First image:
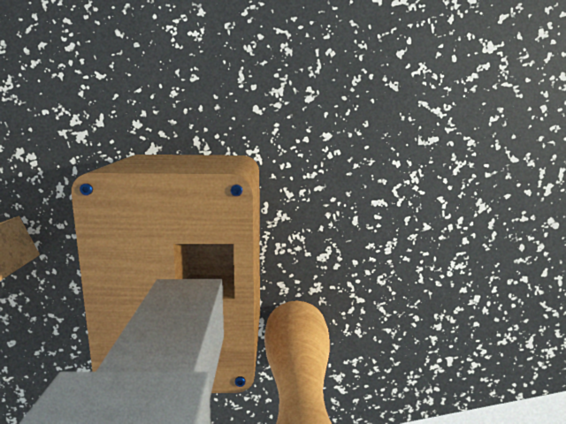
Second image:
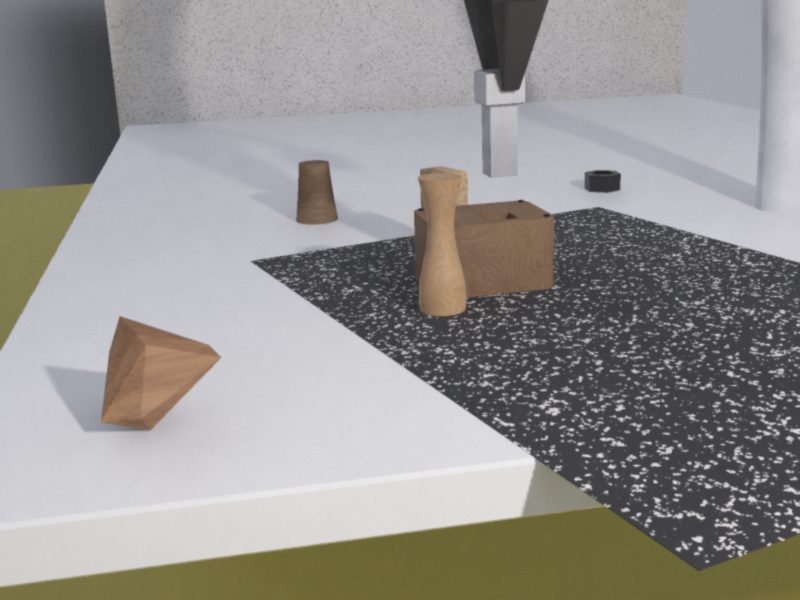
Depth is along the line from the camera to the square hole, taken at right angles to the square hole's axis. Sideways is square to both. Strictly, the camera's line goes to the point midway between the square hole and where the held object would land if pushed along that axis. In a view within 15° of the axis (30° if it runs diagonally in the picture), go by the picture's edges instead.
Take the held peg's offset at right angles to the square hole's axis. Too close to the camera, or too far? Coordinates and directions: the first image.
Too close.

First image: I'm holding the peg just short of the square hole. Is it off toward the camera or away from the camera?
It's off toward the camera.

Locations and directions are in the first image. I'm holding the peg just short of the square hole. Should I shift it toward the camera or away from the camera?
I should shift it away from the camera.
